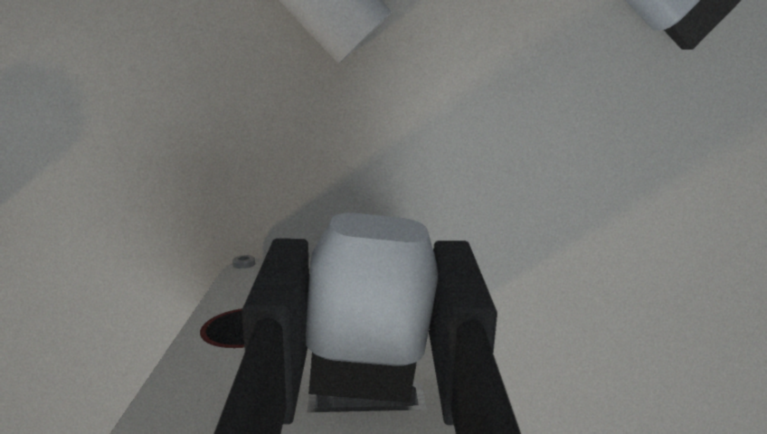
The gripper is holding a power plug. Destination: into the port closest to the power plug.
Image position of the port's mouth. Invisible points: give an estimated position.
(366, 391)
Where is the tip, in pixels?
(360, 382)
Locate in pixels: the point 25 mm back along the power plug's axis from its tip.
(376, 251)
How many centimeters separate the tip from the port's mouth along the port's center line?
0.2 cm
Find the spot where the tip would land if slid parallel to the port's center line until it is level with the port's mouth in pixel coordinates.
(360, 391)
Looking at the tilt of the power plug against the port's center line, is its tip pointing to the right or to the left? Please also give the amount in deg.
left, 6 deg
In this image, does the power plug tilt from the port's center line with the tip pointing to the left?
yes
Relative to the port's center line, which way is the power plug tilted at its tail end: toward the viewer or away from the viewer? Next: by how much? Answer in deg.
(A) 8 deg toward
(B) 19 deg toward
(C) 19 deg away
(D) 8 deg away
A
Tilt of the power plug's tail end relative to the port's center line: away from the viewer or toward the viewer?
toward
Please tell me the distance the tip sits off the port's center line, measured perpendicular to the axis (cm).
0.1 cm
